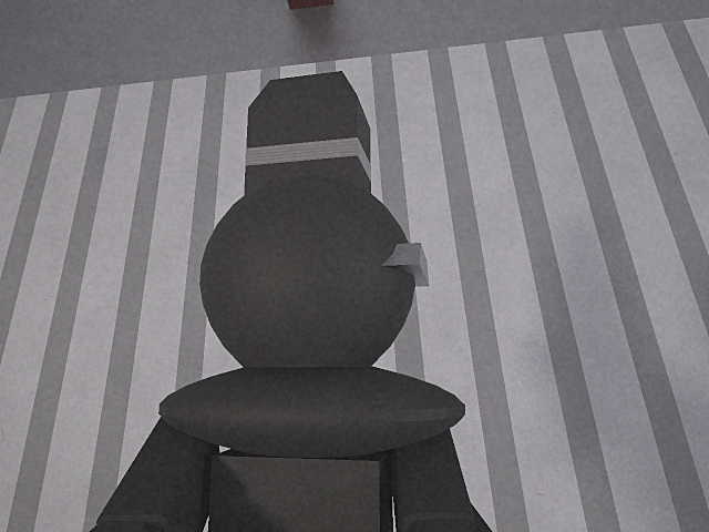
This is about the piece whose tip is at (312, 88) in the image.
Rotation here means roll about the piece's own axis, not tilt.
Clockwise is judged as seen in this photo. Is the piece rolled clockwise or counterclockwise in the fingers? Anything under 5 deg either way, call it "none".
Counterclockwise

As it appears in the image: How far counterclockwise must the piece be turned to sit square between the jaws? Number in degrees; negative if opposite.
-12

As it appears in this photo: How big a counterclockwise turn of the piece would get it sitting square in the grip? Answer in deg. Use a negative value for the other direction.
-12

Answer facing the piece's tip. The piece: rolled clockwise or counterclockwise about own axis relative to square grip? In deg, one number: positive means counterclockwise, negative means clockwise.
-12
